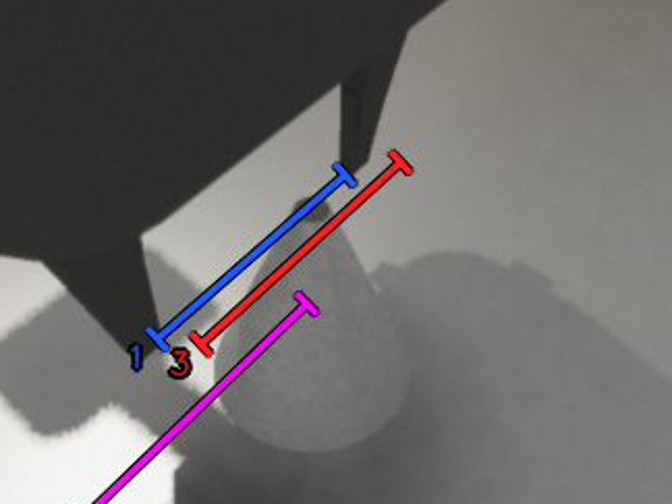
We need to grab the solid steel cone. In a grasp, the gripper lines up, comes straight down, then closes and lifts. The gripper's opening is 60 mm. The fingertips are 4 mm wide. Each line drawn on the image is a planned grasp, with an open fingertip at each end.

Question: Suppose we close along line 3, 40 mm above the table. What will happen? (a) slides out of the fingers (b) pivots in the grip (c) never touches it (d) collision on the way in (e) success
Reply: e
